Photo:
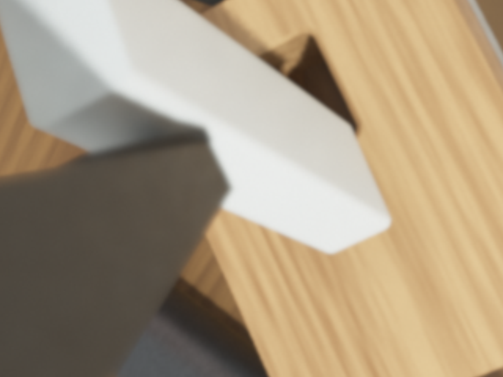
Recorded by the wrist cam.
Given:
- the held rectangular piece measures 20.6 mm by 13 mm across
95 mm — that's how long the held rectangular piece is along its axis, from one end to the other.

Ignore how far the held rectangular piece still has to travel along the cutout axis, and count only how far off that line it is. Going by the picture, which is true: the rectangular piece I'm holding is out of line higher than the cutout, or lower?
lower
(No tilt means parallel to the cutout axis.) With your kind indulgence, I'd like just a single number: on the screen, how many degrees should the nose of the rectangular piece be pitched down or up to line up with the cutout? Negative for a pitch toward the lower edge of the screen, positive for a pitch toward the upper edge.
+13°
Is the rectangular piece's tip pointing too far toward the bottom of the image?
Yes
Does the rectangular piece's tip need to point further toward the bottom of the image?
No
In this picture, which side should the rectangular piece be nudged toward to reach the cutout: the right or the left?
It should be nudged toward the left.
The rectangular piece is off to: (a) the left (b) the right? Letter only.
b
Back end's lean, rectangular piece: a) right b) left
b
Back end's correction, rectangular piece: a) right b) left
a
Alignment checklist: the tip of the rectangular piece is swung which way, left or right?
right
